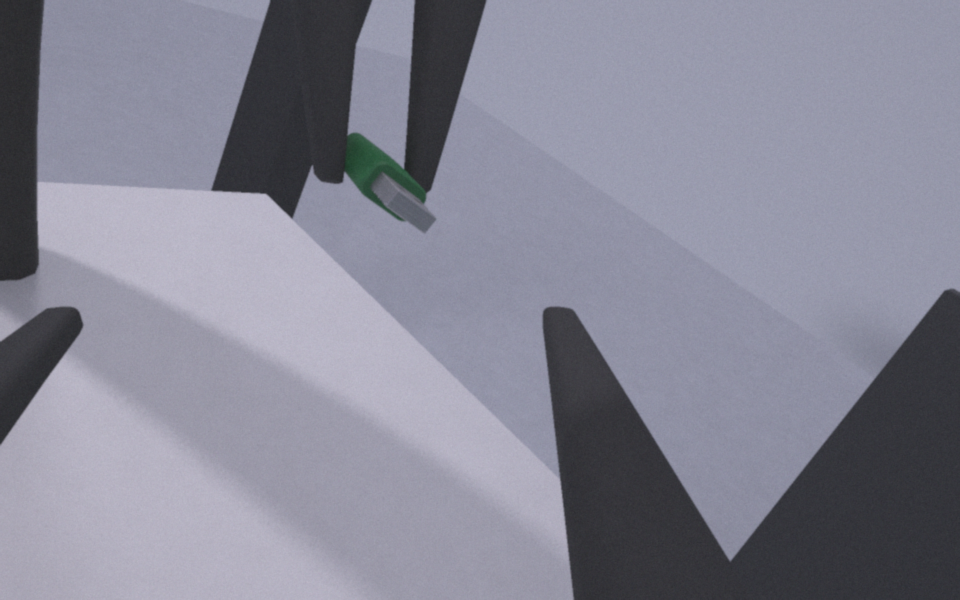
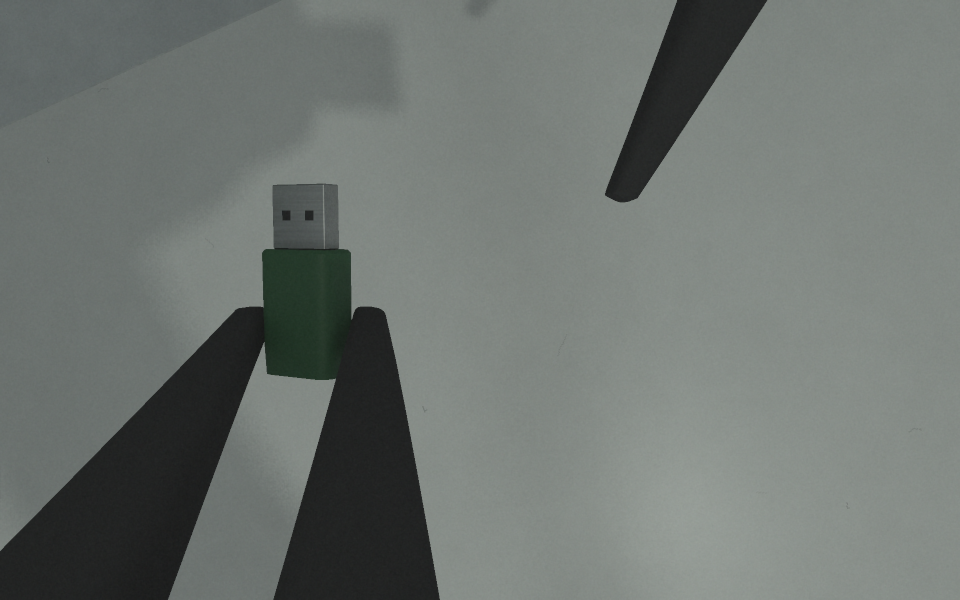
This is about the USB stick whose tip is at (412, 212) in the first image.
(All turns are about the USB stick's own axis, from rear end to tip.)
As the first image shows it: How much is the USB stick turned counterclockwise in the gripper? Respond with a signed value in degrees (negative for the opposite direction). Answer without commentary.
-26

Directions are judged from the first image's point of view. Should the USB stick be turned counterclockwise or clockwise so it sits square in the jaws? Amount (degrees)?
Counterclockwise, 26°

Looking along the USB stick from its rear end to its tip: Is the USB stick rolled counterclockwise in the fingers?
Yes
